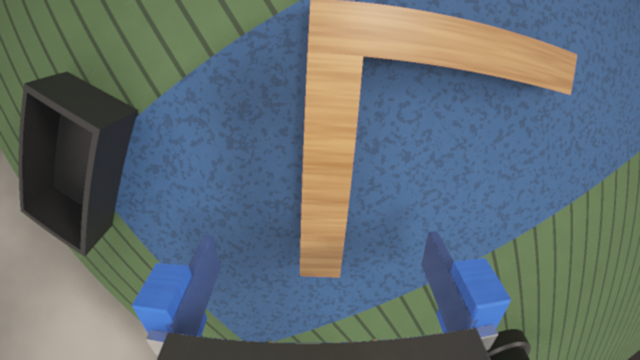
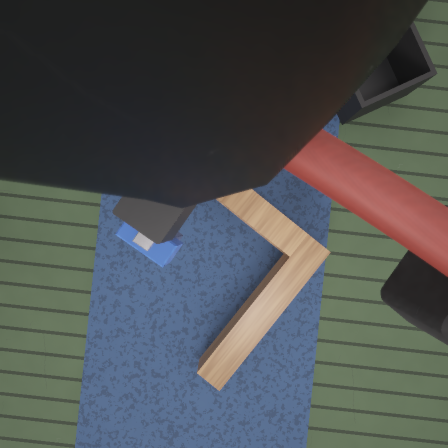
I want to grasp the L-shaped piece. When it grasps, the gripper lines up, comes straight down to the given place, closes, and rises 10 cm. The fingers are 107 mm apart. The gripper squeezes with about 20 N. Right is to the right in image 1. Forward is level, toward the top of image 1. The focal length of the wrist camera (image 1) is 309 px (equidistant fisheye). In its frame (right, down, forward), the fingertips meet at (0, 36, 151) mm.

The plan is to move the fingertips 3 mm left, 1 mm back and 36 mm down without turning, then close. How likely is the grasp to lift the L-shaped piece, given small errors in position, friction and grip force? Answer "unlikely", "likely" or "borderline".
likely

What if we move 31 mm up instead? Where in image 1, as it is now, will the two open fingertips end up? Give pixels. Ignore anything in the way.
(200, 294) and (442, 290)

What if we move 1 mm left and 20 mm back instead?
(223, 278) and (415, 276)

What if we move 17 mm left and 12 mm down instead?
(195, 235) and (388, 235)

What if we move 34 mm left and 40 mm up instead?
(129, 299) and (370, 311)

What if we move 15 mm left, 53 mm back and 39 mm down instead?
(224, 273) and (374, 273)

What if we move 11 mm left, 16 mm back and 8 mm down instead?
(209, 262) and (397, 261)
